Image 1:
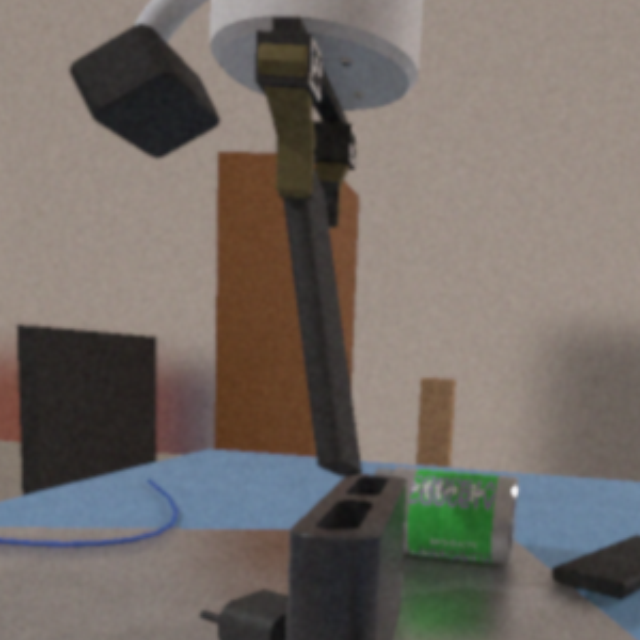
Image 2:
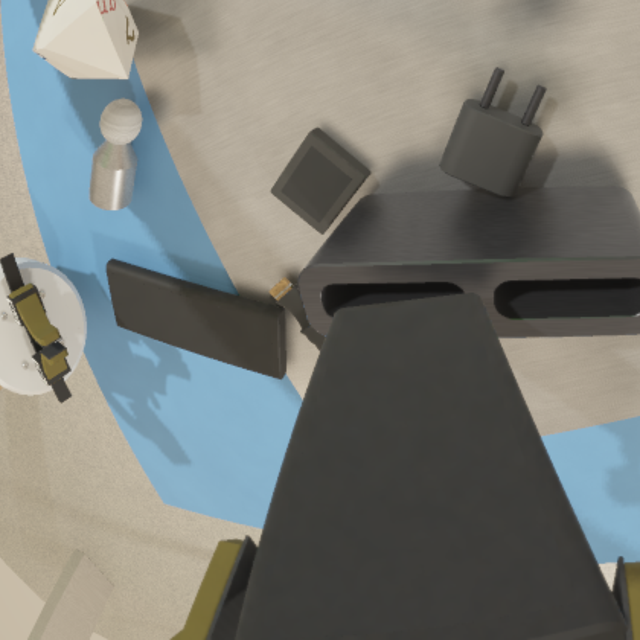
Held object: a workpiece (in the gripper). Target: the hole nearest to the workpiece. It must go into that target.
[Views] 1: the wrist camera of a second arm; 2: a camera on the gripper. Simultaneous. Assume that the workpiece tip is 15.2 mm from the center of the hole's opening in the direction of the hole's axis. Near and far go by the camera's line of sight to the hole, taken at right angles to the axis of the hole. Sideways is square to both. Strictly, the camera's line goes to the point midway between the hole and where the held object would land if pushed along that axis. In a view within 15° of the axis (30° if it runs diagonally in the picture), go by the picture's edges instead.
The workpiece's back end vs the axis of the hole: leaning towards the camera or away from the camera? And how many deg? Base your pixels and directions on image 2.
17° towards
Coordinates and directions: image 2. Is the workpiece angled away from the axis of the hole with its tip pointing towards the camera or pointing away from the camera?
away
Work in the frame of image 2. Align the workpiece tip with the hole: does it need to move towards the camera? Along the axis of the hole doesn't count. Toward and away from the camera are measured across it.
no
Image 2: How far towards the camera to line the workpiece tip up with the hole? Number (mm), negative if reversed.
-9.0
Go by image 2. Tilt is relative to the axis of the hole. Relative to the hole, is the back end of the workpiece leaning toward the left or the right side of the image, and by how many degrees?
Toward the right side, 6 degrees
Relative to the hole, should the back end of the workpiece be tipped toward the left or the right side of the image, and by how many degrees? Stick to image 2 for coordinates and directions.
Toward the left side, 6 degrees
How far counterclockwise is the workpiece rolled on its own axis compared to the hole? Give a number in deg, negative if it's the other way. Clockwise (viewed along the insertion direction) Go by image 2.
0
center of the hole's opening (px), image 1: [346, 513]
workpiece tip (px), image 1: [341, 471]
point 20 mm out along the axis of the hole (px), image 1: [348, 463]
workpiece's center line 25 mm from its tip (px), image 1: [334, 411]
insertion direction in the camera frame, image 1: [-0.06, 0.99, 0.15]
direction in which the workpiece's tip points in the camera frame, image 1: [0.14, 0.98, -0.10]
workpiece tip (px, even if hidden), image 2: [408, 314]
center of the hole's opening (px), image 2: [390, 302]
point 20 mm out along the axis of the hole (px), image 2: [376, 334]
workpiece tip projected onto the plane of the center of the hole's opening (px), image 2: [417, 291]
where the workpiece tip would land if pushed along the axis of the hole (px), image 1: [340, 507]
